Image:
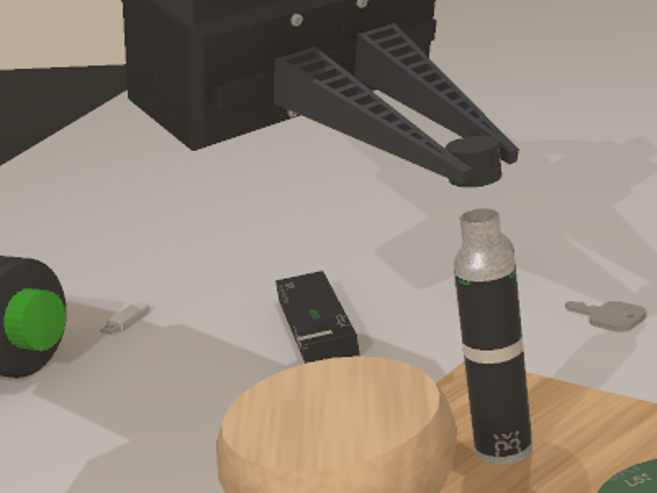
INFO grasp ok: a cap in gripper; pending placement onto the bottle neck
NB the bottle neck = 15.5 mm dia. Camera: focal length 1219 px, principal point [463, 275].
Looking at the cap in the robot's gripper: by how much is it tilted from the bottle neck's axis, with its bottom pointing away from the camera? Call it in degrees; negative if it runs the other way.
0
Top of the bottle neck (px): [479, 215]
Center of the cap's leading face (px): [475, 178]
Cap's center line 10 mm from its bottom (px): [472, 153]
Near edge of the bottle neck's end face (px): [480, 222]
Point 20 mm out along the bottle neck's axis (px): [474, 167]
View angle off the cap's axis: 71°
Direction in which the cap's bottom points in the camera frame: [0.10, 0.91, 0.40]
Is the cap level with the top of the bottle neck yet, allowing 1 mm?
No
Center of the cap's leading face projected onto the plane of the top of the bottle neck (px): [479, 215]
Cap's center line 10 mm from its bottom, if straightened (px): [472, 153]
